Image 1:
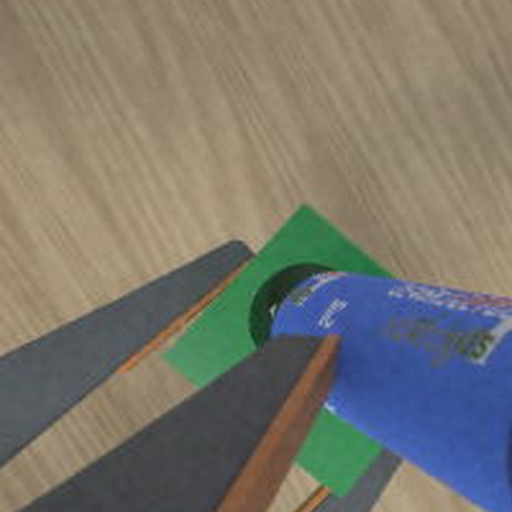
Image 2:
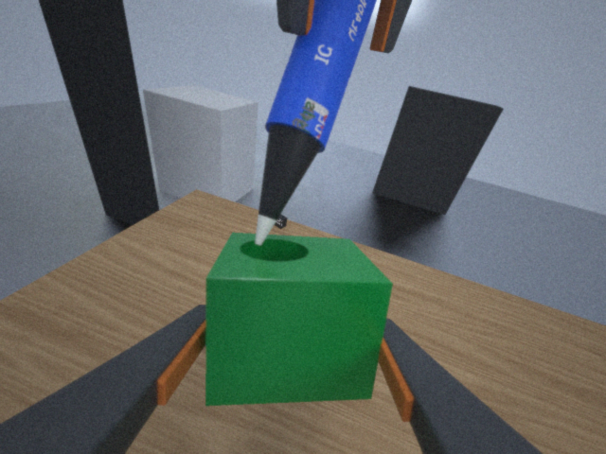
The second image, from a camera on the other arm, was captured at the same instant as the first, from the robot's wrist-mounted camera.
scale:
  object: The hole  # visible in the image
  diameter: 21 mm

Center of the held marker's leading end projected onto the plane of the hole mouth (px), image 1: [276, 309]
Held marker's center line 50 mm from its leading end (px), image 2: [313, 87]
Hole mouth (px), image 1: [305, 316]
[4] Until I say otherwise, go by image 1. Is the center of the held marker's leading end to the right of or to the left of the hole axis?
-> Left
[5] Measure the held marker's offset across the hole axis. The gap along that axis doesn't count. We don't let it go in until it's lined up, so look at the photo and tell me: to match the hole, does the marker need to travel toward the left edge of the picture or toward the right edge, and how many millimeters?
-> Toward the right edge, 5 mm
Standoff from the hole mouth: 2 mm
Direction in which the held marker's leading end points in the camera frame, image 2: [-0.33, 0.94, -0.03]
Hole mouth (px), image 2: [275, 248]
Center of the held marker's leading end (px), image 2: [258, 244]
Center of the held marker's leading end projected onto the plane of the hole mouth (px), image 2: [257, 250]
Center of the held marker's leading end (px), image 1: [275, 310]
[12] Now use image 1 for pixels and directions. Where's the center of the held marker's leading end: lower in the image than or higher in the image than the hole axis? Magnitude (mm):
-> Higher, 1 mm
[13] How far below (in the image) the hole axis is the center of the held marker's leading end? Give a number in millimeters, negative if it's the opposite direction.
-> -1
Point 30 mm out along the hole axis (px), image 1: [292, 340]
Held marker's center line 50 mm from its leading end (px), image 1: [374, 348]
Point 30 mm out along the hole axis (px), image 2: [281, 147]
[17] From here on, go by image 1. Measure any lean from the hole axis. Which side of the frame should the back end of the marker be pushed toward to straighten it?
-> Left
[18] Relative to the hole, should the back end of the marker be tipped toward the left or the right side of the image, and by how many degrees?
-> Toward the left side, 20 degrees
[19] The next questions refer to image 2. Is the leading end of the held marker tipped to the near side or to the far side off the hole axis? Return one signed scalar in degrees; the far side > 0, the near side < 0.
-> -13
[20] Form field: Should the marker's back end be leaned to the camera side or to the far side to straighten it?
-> The back end should be leaned 13° to the camera side.
